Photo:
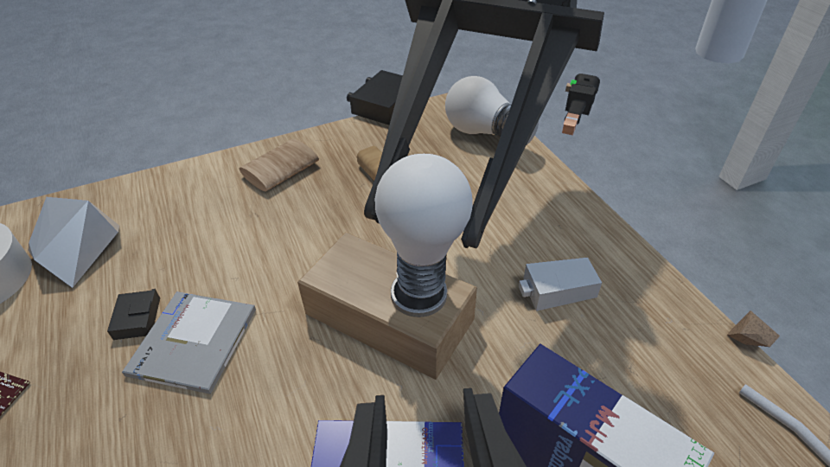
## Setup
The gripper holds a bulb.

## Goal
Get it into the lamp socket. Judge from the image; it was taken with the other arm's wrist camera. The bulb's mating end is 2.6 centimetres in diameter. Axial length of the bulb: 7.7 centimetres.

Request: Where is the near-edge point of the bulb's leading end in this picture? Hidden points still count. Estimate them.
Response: (421, 298)
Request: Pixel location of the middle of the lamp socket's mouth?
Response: (418, 289)
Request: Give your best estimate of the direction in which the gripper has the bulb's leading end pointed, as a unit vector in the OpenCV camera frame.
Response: [-0.02, 0.72, 0.69]
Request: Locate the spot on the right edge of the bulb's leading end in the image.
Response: (443, 281)
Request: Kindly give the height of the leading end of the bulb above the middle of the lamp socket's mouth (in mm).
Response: 3.0 mm
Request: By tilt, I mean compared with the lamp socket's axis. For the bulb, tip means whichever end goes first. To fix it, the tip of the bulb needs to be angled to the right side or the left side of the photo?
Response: It needs to be angled to the right side.
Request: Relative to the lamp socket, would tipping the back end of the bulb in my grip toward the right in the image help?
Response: No
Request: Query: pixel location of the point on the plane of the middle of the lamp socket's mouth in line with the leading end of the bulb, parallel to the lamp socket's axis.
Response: (420, 284)
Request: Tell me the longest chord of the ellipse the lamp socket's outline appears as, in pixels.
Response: 50 px
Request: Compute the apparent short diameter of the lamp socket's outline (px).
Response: 39 px
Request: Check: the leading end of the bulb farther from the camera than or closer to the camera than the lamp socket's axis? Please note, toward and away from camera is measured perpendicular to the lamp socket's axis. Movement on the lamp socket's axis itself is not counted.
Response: Farther
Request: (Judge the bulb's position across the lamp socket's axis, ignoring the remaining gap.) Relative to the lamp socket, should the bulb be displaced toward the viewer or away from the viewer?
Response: Toward the viewer
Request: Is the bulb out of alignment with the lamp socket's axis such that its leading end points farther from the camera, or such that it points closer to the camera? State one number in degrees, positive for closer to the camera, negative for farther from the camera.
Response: 1
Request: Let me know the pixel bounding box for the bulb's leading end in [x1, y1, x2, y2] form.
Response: [398, 264, 442, 298]
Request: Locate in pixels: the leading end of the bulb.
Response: (420, 280)
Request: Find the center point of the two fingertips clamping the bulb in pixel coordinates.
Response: (418, 231)
